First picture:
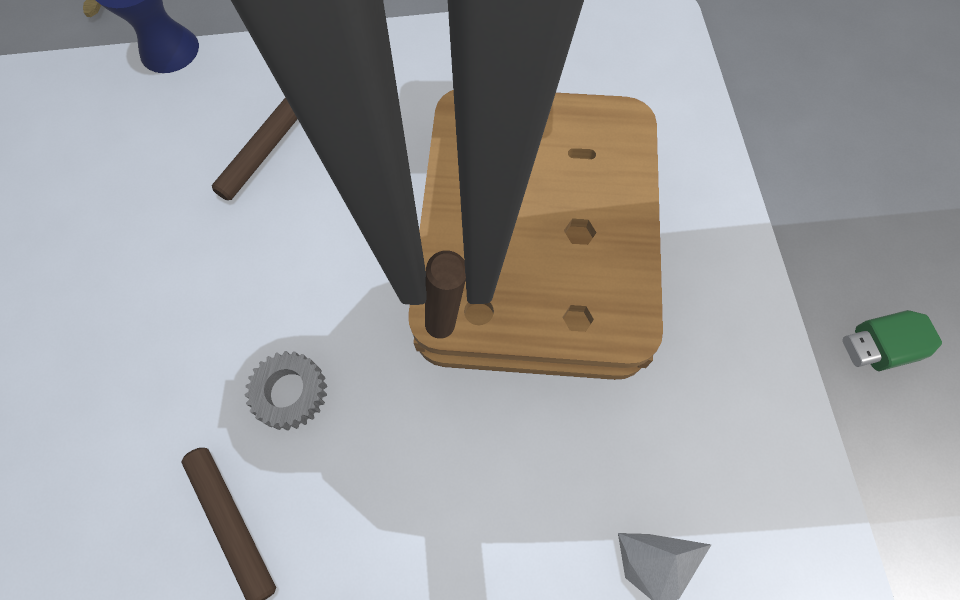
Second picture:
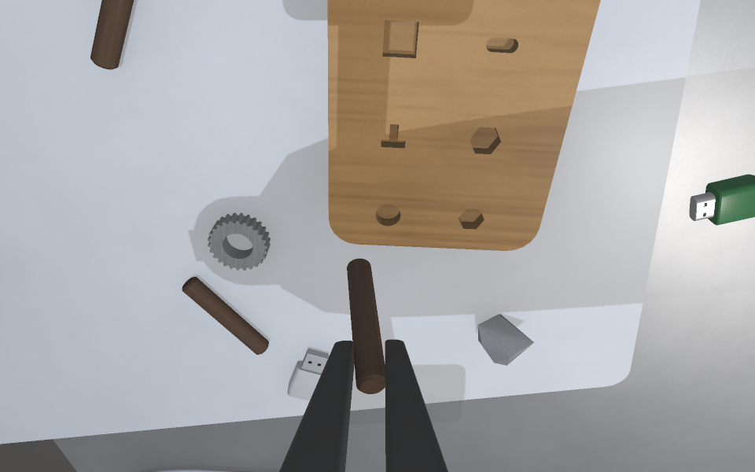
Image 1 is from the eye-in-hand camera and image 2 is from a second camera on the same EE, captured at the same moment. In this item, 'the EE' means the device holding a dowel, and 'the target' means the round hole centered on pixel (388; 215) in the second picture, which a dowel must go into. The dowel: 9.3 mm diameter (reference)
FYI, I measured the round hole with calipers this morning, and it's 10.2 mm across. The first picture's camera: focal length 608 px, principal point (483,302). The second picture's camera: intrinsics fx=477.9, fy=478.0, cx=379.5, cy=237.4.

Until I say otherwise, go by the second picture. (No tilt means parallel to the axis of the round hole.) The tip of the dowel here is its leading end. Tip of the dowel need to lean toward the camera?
No
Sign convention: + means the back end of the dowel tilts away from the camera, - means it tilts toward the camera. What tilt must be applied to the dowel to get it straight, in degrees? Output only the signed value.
-6
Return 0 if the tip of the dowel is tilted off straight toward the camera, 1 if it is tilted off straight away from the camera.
0
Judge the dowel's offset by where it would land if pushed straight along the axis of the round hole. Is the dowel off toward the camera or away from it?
away
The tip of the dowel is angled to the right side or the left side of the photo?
It is angled to the left side.
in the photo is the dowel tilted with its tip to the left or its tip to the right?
left
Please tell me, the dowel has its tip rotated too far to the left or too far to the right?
Too far to the left.
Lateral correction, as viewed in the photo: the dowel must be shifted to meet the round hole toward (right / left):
Right
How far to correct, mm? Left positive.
-11 mm
